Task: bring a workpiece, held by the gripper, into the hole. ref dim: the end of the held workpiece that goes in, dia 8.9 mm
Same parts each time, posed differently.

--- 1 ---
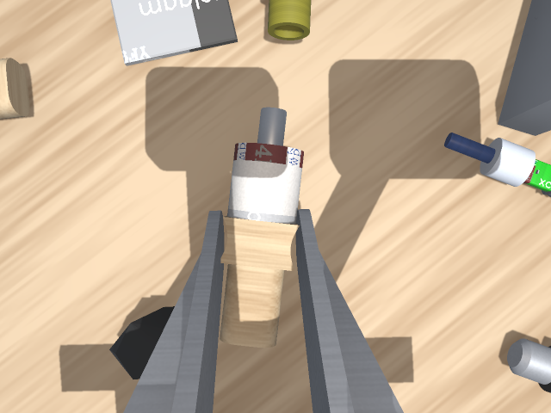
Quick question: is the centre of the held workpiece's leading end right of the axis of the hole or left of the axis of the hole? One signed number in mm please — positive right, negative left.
-3.9
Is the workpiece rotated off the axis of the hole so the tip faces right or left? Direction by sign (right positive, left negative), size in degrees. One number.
4
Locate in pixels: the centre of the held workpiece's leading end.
(274,110)
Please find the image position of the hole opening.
(288,31)

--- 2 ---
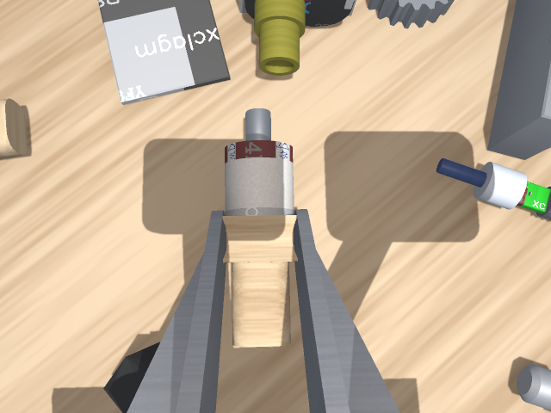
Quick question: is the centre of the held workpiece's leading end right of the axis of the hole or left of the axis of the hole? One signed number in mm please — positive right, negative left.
-7.2
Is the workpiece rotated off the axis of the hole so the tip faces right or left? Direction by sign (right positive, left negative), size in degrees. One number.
-2
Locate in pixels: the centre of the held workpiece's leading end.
(258,112)
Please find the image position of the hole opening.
(279,66)

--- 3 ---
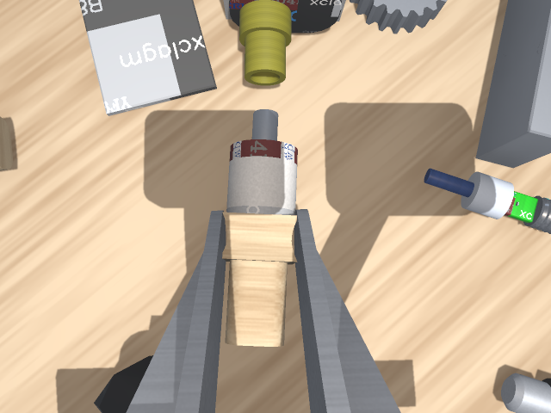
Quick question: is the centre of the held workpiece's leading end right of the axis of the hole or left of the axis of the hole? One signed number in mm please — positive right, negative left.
0.3
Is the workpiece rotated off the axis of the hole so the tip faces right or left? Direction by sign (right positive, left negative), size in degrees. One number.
2
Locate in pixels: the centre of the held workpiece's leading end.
(265,113)
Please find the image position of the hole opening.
(265,77)

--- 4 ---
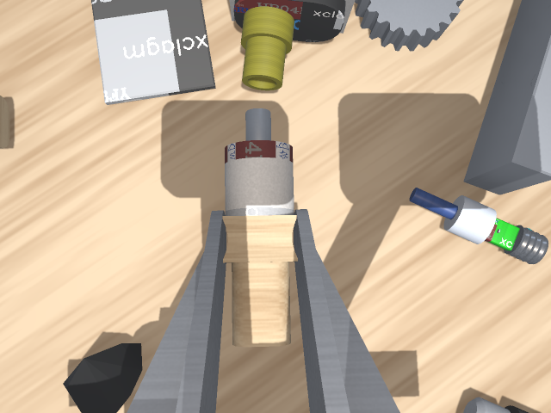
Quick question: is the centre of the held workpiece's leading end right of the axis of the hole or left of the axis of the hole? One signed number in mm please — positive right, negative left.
-0.3
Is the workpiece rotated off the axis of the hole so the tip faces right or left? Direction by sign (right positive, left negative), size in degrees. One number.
-7
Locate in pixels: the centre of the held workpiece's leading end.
(258,112)
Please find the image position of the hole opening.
(262,82)

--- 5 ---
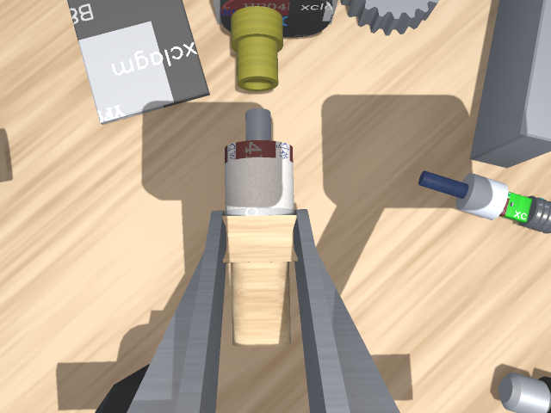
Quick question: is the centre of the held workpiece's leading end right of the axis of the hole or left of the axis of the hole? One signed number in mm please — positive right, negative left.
0.0
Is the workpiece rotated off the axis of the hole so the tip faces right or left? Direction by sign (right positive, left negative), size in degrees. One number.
0
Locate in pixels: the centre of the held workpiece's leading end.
(258,112)
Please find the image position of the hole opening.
(257,84)

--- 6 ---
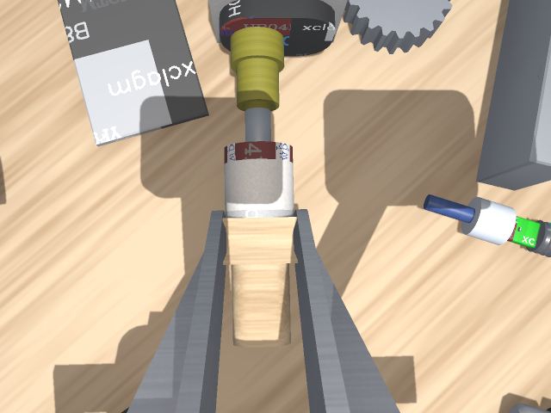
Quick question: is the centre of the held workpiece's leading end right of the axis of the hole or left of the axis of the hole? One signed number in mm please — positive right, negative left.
-0.2
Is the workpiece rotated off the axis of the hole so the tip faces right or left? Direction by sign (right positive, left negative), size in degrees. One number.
0
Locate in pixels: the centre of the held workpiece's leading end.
(257,110)
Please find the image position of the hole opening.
(258,106)

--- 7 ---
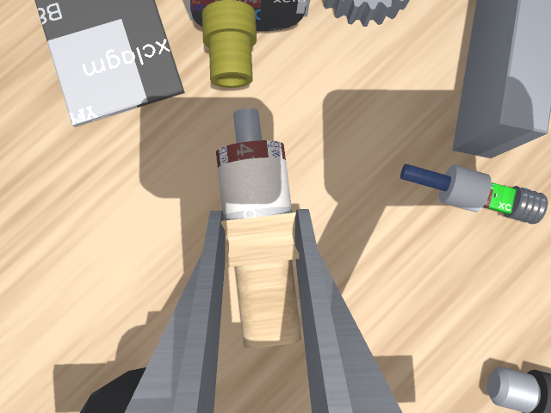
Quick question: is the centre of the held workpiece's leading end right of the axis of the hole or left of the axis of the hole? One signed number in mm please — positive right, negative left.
4.4
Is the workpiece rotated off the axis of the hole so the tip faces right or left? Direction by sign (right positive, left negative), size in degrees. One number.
-4
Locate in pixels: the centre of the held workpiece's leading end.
(245,112)
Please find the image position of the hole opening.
(231,80)

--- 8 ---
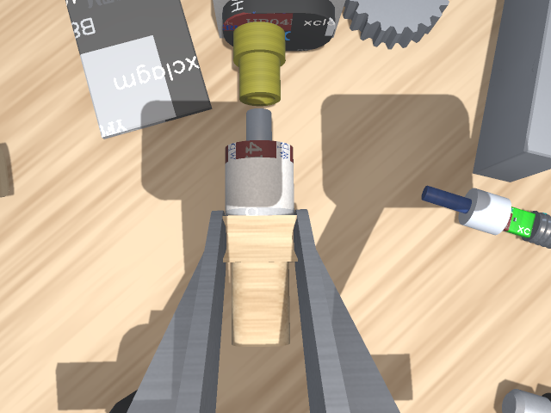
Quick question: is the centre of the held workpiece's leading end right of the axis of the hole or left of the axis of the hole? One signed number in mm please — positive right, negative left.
-0.5
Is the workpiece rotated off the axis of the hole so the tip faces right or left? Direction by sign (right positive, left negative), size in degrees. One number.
0
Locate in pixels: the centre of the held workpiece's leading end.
(258,112)
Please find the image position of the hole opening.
(260,99)
